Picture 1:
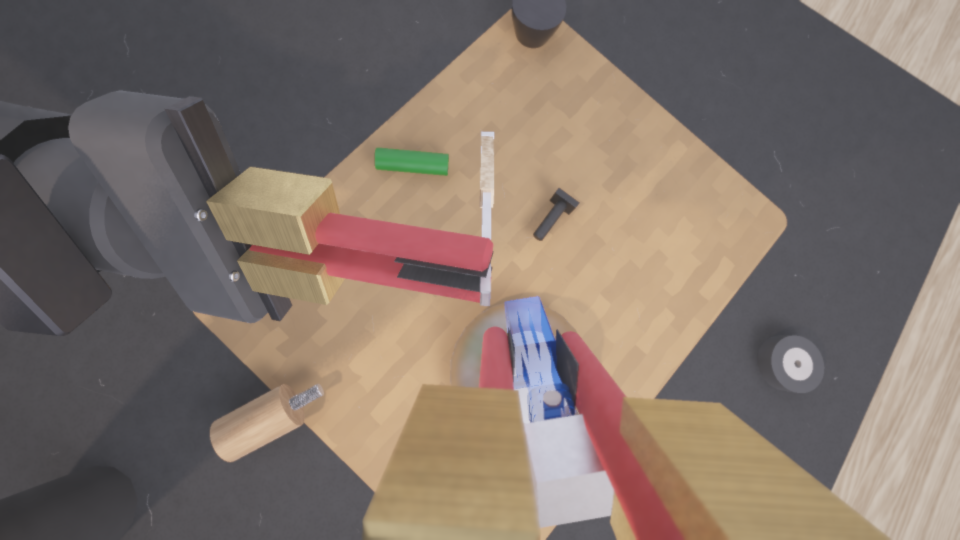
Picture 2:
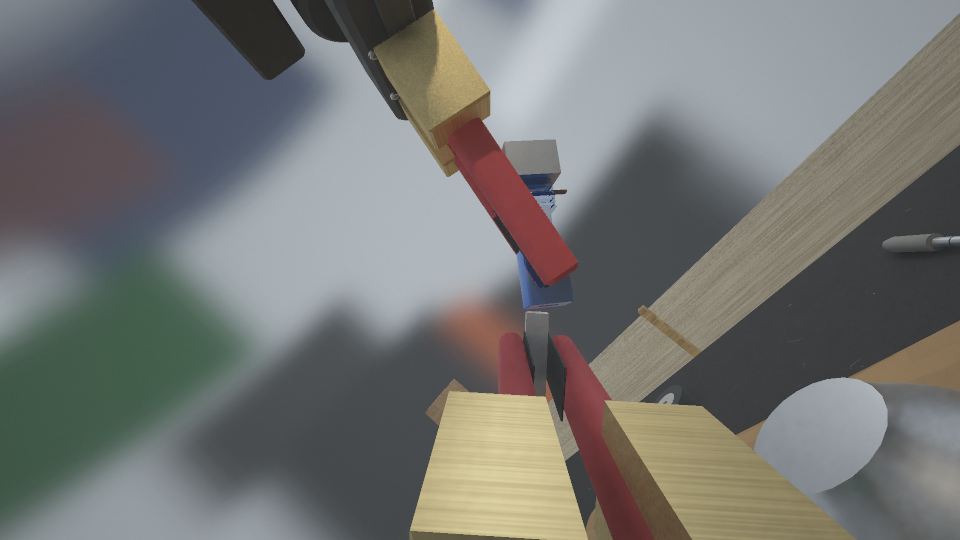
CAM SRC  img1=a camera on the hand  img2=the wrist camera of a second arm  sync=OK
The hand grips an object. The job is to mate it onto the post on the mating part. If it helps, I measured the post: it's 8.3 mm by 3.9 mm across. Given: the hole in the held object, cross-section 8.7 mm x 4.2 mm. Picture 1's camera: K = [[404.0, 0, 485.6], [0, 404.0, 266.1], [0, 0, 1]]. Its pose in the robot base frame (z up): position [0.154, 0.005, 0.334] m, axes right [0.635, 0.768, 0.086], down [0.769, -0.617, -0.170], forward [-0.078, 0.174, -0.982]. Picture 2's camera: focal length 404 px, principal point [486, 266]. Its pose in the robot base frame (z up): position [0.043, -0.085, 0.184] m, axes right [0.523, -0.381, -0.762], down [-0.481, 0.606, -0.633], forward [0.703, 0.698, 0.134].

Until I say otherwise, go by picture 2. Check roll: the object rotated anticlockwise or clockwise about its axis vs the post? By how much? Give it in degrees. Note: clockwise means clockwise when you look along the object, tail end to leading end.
anticlockwise, 8°

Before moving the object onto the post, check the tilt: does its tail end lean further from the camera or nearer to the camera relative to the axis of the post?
further

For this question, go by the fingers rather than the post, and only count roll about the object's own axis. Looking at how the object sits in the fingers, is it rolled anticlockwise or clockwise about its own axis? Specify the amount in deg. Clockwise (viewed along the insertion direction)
anticlockwise, 9°

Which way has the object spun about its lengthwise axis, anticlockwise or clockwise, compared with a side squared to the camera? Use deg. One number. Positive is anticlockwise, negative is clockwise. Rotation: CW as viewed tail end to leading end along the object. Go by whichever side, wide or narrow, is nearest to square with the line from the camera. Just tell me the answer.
+16

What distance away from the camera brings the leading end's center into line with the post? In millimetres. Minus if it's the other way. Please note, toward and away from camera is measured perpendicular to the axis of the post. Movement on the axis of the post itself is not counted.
-15.8

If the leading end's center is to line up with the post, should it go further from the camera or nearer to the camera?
nearer

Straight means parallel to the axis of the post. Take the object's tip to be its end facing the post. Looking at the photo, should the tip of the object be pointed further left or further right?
It should be pointed further left.

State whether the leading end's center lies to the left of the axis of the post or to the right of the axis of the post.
right

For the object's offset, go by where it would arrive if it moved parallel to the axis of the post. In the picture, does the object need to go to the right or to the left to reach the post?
It needs to go to the left.

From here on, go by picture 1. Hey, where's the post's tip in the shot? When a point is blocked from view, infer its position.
[485, 299]

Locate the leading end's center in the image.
[523, 316]

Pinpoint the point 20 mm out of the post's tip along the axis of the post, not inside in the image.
[484, 342]

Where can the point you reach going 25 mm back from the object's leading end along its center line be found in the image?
[537, 364]

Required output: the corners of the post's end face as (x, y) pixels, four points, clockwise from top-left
[482, 293], [488, 293], [488, 305], [481, 305]

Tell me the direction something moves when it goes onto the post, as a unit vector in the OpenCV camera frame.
[0.01, -0.68, 0.73]

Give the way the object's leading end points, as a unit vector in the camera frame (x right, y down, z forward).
[-0.11, -0.55, 0.83]

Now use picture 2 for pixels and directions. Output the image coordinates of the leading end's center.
[548, 305]

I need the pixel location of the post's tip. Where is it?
[537, 311]

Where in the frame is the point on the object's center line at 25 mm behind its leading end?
[539, 247]

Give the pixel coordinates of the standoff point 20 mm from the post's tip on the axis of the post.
[539, 258]

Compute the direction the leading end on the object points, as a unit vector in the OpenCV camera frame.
[0.11, 0.97, -0.21]

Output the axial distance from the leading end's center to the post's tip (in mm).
2.6 mm

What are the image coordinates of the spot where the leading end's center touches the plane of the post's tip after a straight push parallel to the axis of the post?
[548, 311]

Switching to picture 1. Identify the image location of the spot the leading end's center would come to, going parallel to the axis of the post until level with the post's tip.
[522, 311]

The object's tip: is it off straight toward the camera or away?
Away, by 9°.

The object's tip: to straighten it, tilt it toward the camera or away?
Toward, by 9°.
